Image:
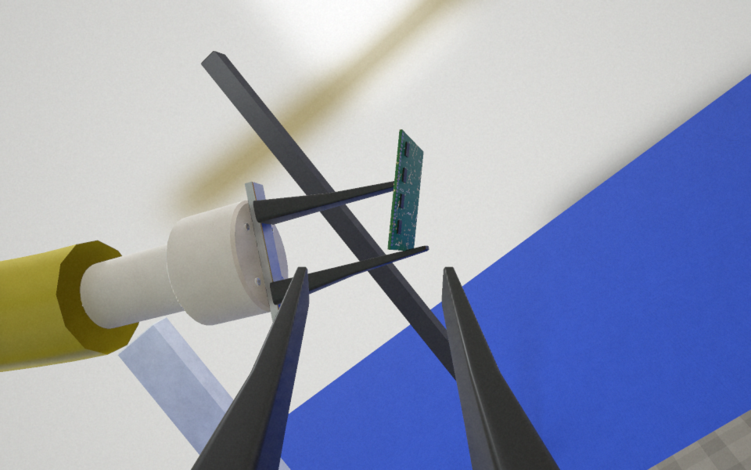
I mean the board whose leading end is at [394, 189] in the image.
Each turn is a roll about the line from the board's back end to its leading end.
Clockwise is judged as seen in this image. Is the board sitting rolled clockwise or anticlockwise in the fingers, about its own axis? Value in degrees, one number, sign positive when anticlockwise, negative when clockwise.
-19.1

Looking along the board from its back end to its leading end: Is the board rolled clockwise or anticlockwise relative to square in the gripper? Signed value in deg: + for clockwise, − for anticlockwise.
-19.1
